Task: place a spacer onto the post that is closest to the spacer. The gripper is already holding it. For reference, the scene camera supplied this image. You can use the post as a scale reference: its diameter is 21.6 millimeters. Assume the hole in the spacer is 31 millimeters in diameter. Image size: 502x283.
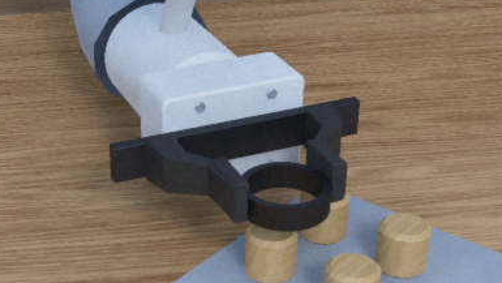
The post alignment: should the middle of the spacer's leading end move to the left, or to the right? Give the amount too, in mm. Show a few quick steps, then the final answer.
Bottom at (283, 207), post at (271, 230)
Gap along the axis ≈ 12.1 mm
Pushed straight on, it lands at (282, 231)
Its miss has a component of 10.6 px to the right
Scale that way ≈ 2.42 px/mm
Offset = 10.6 / 2.42 = 4.4 mm
Answer: 4.4 mm left
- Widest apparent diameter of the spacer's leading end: 92 px
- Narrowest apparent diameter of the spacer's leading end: 48 px
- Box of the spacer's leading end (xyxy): [238, 184, 329, 232]
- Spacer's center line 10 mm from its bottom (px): (285, 186)
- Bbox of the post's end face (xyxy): [250, 218, 293, 241]
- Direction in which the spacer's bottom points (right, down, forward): [0.04, 0.85, 0.53]
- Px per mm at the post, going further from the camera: 1.3
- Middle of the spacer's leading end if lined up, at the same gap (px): (273, 205)
